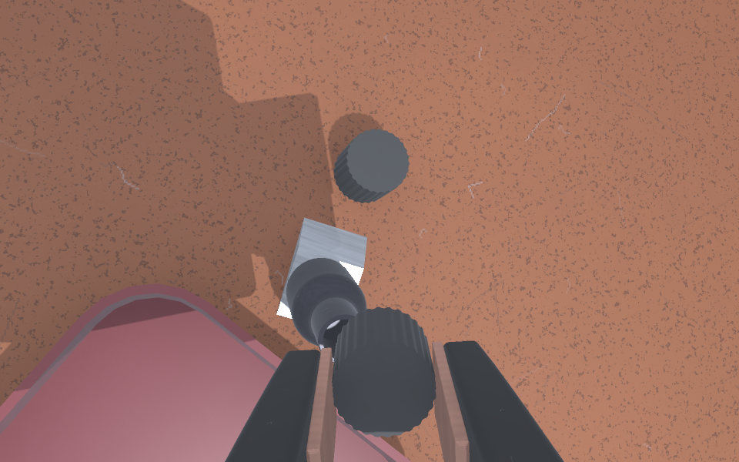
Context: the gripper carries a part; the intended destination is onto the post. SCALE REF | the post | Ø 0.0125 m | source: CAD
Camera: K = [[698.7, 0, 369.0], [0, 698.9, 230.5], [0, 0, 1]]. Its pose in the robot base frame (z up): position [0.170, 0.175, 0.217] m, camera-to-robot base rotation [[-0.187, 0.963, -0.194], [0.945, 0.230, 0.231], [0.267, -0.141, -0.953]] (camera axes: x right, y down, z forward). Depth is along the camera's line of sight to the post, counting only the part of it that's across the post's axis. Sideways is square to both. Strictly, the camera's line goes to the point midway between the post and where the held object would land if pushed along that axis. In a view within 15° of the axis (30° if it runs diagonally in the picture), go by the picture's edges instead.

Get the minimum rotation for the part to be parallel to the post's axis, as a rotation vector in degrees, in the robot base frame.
[-8, -8, 2]
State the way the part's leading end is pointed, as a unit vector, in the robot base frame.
[-0.42, 0.16, -0.89]
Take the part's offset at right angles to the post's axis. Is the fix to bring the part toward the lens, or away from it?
Away from the lens, 0.7 mm.
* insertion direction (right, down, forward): [-0.18, -0.15, 0.97]
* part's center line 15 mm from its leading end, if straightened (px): (397, 375)
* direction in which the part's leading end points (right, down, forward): [-0.01, -0.24, 0.97]
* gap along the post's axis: 20.1 mm
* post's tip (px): (343, 339)
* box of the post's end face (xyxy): [318, 314, 369, 364]
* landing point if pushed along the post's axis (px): (365, 324)
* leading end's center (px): (381, 350)
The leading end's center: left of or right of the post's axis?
right
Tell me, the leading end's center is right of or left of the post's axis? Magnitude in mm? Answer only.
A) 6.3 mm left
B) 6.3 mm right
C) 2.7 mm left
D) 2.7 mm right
B
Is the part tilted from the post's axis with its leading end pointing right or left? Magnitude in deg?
right, 11°
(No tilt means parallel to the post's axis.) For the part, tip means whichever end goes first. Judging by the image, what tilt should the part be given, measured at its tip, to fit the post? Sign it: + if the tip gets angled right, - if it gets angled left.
-11°
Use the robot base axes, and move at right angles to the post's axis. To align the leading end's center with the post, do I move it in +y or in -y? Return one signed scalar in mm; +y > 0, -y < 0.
-4.2
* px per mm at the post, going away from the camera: 3.9
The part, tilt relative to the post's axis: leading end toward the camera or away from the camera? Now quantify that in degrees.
0°
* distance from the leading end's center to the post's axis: 6.3 mm
